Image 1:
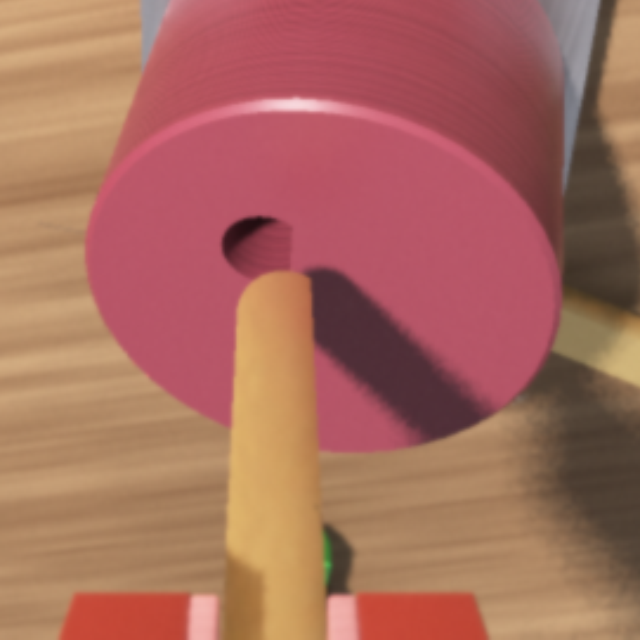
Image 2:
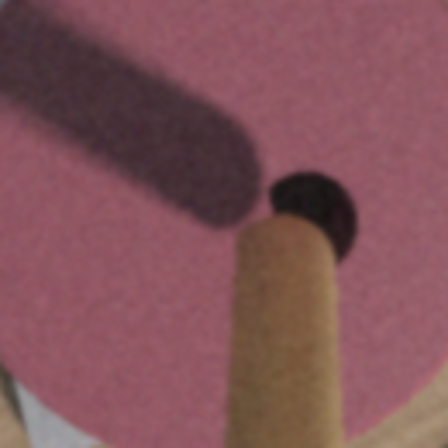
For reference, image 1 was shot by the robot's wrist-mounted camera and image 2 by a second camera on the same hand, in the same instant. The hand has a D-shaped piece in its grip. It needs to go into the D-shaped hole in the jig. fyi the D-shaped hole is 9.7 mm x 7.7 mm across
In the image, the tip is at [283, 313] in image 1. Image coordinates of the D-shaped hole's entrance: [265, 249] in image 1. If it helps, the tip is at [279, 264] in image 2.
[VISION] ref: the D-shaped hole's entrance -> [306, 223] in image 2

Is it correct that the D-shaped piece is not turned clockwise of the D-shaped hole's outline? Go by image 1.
Yes
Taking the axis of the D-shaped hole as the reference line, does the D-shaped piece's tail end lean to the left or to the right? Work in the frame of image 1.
Right
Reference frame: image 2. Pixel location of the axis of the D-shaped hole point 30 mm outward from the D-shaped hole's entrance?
[332, 274]
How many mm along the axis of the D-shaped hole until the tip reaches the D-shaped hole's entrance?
10 mm
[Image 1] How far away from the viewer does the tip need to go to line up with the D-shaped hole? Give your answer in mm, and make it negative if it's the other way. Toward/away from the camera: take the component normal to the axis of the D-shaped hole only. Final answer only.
2
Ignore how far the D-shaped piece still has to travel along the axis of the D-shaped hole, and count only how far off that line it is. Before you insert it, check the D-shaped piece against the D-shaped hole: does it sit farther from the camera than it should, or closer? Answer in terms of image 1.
Closer
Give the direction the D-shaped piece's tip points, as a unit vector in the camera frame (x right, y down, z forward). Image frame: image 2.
[0.00, -0.29, 0.96]
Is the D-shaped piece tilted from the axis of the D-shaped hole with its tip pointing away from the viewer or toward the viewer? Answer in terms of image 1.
Away
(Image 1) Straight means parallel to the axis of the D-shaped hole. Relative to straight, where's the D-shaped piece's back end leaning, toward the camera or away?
It's leaning toward the camera.
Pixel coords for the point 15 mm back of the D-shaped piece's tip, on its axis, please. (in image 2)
[278, 356]
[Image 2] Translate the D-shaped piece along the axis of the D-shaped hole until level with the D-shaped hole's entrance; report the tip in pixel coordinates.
[273, 248]
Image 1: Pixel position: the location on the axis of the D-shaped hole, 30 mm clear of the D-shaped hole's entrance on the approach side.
[213, 472]
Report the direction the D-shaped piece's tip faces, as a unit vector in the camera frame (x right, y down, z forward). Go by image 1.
[0.00, -0.29, 0.96]
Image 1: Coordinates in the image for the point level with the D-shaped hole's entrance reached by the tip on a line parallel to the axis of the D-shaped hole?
[297, 244]
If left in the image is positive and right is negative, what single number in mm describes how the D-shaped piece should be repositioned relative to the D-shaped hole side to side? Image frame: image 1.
+3 mm
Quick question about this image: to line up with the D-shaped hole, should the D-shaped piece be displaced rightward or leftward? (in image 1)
It should be displaced leftward.
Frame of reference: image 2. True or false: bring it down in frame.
False
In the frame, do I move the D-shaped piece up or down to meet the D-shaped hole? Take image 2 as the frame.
up
